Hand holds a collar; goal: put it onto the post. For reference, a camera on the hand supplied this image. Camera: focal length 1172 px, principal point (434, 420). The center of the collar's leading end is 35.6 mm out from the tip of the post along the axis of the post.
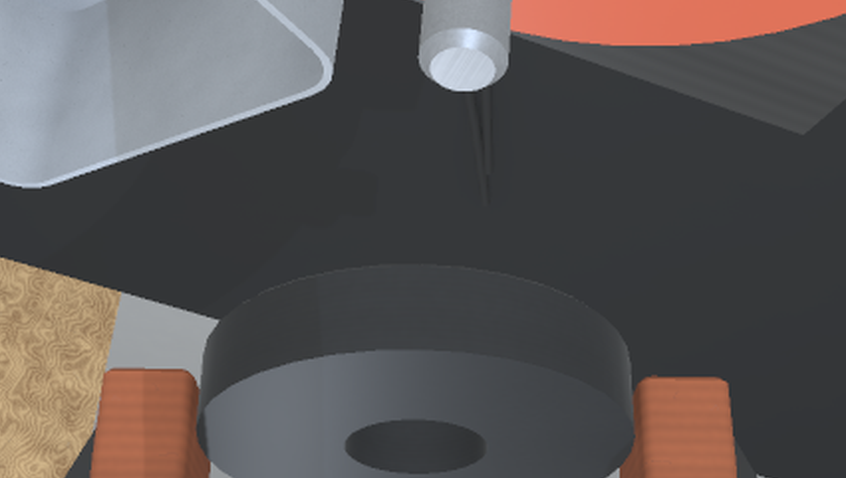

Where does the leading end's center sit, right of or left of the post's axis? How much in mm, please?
2.0 mm left
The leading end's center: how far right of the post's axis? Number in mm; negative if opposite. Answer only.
-2.0
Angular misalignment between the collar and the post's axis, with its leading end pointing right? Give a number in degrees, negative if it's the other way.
-4
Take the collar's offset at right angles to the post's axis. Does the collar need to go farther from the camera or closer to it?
Farther from the camera, by 1.0 mm.
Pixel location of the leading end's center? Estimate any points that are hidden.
(417, 372)
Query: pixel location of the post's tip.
(462, 69)
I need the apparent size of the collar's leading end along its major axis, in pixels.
424
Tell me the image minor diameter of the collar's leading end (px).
188
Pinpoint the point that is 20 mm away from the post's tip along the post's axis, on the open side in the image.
(449, 234)
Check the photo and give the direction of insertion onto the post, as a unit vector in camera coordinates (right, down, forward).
[0.07, -0.91, 0.40]
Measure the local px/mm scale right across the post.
9.7
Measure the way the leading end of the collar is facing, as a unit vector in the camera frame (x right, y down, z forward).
[0.01, -0.92, 0.40]
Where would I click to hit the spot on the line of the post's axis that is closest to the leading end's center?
(438, 379)
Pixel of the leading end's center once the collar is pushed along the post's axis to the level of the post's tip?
(443, 61)
